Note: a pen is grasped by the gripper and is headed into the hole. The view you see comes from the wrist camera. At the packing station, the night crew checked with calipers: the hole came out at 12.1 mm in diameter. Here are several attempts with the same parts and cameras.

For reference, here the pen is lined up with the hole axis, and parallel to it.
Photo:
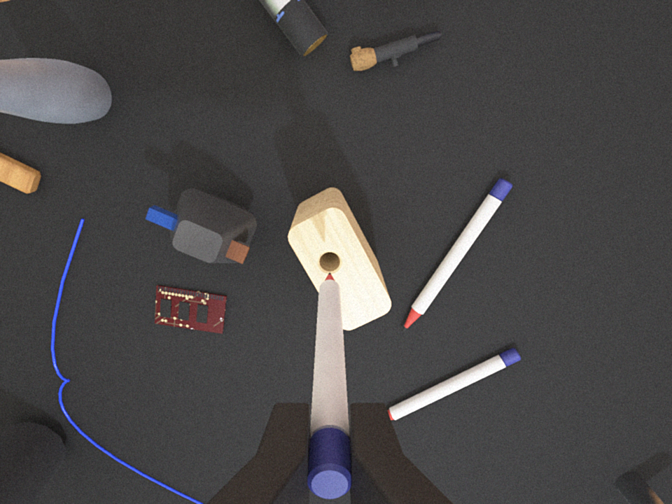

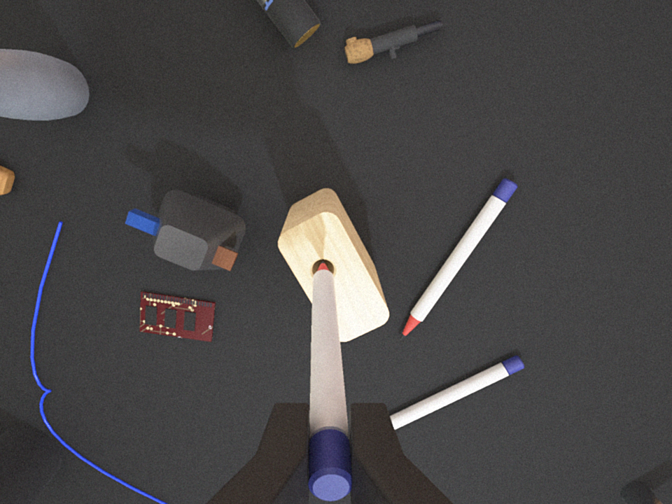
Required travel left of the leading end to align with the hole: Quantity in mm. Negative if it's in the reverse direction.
-0.3
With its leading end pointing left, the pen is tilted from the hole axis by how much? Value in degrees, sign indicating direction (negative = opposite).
1.4
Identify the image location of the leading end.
[322, 261]
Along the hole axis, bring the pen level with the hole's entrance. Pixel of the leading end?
[322, 261]
